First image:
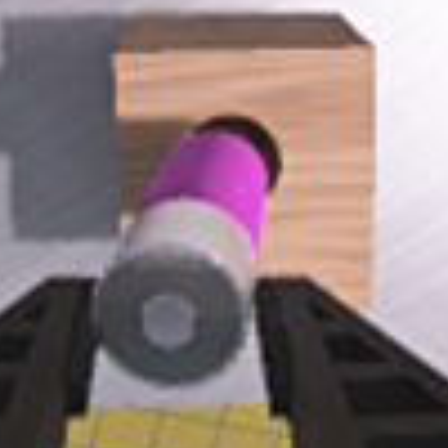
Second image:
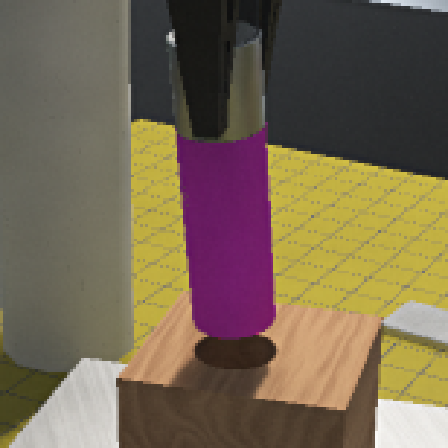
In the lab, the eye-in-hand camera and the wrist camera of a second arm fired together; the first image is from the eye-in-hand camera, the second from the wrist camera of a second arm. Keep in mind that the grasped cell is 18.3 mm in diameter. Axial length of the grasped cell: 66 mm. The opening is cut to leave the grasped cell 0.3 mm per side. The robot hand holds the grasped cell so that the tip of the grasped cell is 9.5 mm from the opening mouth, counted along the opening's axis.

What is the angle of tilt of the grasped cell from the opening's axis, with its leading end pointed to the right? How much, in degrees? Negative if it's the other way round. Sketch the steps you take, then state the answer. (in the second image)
Leading end at (234, 318)
30 mm back along its center line: (225, 195)
If it were straight, that would be at (236, 189)
The difference has a component of 10.9 px to the left
At about 4.79 px/mm, that's 10.9 / 4.79 = 2.3 mm
Its tail end leans asin(2.3 / 30) = 4° that way, so its leading end points to the right
Answer: +4
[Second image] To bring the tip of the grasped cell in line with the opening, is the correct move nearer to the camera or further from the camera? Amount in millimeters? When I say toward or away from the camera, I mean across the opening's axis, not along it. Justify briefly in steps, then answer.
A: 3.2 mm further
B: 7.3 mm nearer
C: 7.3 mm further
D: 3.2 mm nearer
The second image: leading end at (234, 318), opening at (235, 349)
The first image: leading end at (213, 182), opening at (229, 164)
Let g be the gap along the axis, d the offset away from the second image's camera, and s the offset to the right in the second image
s ≈ -0.4 mm
In the second image it looks 7.0 mm out along the axis: 0.89 g + 0.46 d = 7.0
In the first image it looks -3.2 mm across the axis (right is positive): 0.99 d + 0.12 s = -3.2
Solving: g = 9.5 mm, d = -3.2 mm
Answer: A
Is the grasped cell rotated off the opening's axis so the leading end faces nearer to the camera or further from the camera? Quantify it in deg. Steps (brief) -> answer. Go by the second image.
If it were straight, the grasped cell would be seen about 64° from end-on
It's seen about 59° from end-on
Its tail end leans 64 - 59 = 5° nearer to the camera, so its leading end points further from the camera
Answer: Further, 5 degrees
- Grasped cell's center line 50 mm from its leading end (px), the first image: (183, 277)
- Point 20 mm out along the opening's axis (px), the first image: (235, 198)
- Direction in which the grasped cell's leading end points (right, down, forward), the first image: [0.11, -0.12, 0.99]
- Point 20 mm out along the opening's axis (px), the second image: (237, 268)
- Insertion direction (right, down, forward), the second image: [-0.04, 0.91, 0.41]
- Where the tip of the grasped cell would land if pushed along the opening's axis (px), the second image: (234, 356)
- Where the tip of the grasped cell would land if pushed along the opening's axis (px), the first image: (212, 167)
